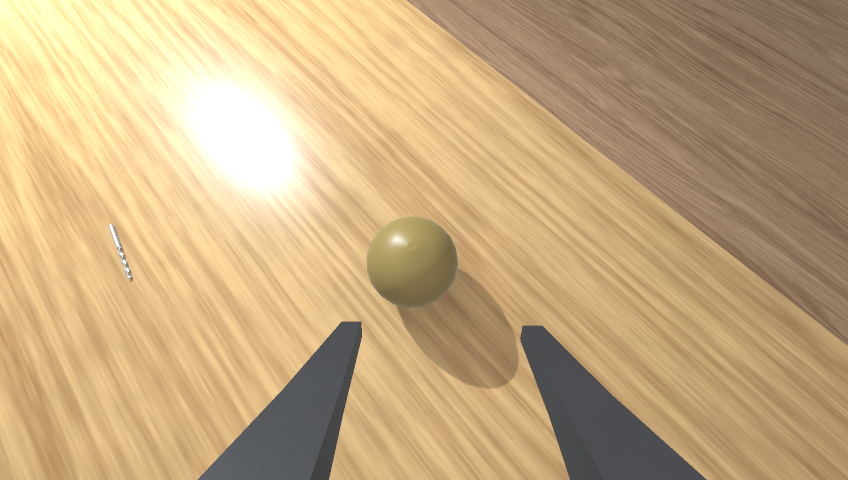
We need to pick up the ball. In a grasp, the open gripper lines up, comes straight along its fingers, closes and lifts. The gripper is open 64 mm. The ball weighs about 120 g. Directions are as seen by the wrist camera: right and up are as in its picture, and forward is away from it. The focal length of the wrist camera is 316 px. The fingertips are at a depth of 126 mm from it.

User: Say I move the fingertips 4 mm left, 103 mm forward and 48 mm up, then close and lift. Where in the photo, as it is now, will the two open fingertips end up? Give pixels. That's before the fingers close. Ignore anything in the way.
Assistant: (384, 221) and (471, 224)

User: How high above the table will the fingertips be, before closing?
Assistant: 69 mm

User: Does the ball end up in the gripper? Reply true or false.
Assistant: false

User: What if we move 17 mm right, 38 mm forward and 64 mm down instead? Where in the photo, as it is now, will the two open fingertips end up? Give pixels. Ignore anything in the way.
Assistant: (409, 431) and (531, 433)

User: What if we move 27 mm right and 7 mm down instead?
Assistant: (430, 345) and (589, 348)
